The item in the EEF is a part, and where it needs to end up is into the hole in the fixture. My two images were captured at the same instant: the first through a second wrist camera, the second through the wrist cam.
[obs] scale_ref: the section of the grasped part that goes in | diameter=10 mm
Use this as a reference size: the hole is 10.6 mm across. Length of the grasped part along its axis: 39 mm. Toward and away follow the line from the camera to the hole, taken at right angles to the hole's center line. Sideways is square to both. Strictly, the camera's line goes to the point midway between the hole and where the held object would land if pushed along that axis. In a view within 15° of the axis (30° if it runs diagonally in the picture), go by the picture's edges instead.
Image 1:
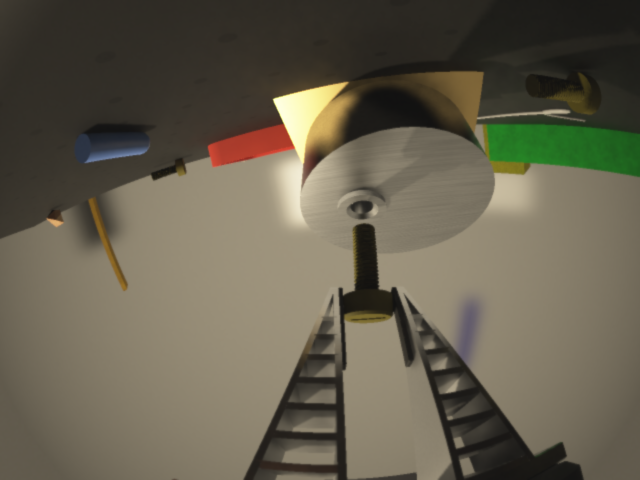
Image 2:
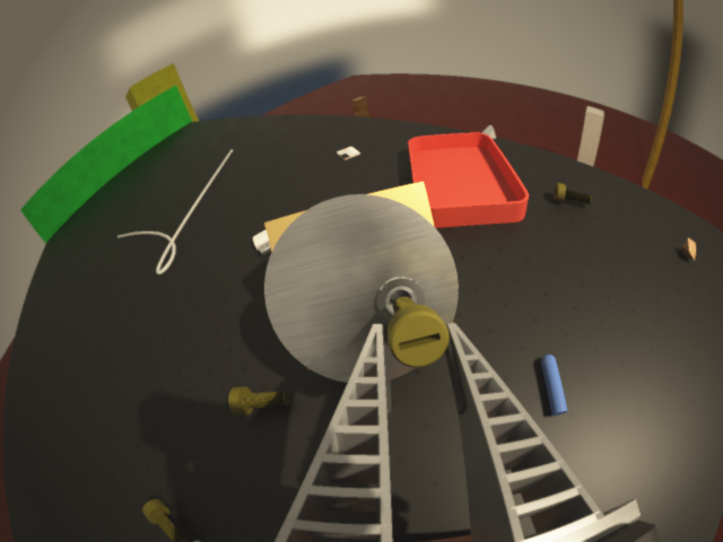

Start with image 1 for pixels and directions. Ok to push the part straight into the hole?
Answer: Yes. It's lined up and straight, so guide it straight in.
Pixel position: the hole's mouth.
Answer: (362, 210)
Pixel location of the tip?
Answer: (363, 228)
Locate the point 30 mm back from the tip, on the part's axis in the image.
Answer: (367, 295)
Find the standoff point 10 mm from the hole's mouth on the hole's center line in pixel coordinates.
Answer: (363, 229)
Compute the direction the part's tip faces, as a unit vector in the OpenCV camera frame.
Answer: [0.02, -0.87, 0.49]
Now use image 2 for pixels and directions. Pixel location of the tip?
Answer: (404, 307)
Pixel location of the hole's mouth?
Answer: (401, 301)
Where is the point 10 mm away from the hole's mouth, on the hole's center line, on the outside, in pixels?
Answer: (403, 307)
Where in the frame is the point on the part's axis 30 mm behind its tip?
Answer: (415, 331)
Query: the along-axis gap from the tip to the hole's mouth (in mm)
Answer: 9.9 mm
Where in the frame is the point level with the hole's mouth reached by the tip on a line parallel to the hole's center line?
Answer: (401, 301)
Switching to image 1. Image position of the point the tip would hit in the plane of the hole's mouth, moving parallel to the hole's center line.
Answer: (362, 210)
